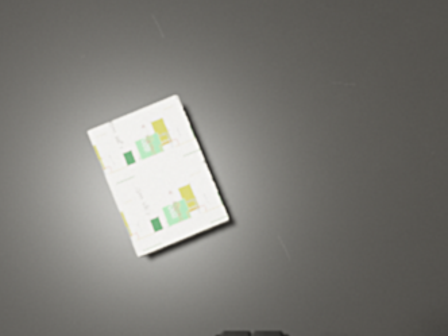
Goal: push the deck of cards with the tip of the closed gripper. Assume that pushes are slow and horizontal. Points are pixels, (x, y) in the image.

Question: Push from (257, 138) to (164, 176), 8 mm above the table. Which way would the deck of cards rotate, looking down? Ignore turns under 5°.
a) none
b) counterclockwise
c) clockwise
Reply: a

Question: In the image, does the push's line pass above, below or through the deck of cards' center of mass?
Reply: Through it

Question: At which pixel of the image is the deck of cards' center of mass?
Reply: (160, 177)

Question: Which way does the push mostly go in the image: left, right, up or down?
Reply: left
